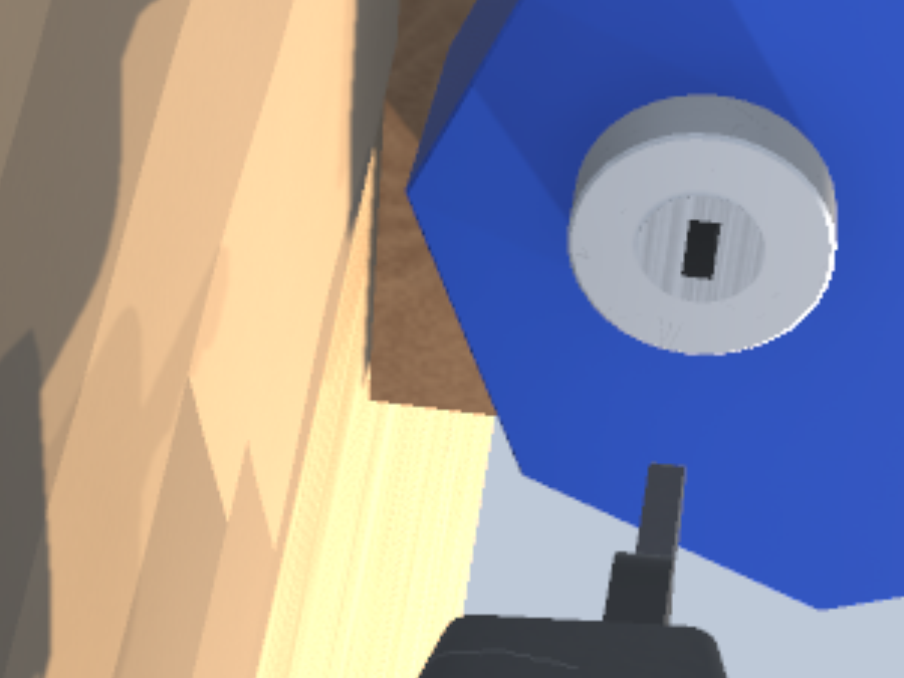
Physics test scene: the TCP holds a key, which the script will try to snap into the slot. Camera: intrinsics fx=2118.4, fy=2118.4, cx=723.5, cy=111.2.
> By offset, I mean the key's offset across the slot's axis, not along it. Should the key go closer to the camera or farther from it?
Farther
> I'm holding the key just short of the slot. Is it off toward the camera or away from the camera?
It's off toward the camera.
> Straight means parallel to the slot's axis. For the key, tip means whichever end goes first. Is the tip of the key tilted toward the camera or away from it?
away
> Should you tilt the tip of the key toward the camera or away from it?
toward
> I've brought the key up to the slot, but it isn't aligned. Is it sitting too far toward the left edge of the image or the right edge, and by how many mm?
The left edge, 1.0 mm
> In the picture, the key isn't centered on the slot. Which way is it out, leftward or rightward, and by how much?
Leftward, 1.0 mm
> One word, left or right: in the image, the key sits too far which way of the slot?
left
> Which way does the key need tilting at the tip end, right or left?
Left
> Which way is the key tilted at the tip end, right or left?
Right
